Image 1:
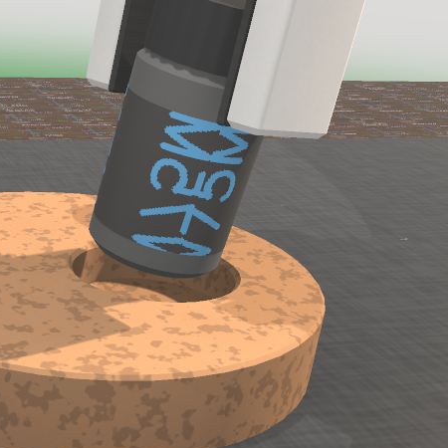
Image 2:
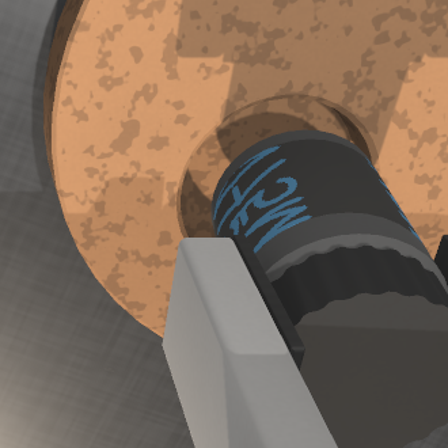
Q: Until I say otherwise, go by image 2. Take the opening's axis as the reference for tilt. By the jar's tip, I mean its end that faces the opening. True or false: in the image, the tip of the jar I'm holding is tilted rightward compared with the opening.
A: True

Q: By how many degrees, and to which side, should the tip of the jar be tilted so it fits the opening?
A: 7° to the left

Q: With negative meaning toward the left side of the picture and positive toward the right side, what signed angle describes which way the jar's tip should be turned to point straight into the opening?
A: -7°

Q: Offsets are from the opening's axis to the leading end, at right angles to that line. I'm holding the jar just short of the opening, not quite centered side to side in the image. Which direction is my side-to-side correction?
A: Leftward.

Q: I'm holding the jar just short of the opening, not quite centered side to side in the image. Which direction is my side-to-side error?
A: Rightward.

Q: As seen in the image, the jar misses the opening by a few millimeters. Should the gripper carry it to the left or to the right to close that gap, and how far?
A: To the left, 1.5 mm

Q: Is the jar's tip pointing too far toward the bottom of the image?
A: No
